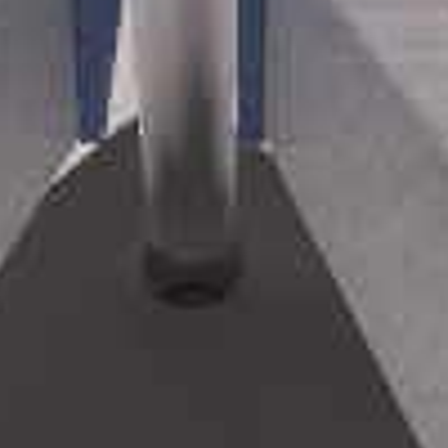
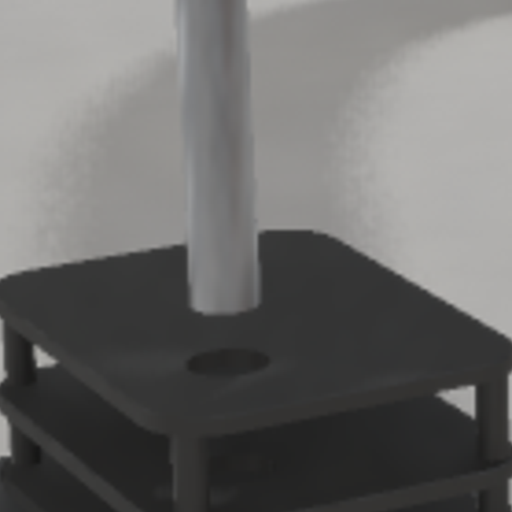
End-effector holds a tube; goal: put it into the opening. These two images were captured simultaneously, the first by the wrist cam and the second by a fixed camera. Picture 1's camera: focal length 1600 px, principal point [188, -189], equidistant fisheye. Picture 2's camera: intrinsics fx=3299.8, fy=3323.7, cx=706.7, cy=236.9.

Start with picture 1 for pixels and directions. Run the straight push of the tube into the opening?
Yes. It's lined up and straight, so guide it straight in.
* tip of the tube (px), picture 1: [191, 226]
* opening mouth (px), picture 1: [192, 263]
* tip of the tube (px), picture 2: [225, 303]
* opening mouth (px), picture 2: [228, 362]
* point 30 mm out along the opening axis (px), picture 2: [218, 164]
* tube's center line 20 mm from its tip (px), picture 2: [218, 170]
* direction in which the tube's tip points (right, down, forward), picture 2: [0.00, 0.96, 0.29]
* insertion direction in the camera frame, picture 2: [0.00, 0.96, 0.29]
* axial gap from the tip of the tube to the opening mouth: 9 mm
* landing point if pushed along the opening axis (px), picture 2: [228, 362]
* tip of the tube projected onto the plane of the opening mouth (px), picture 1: [192, 263]
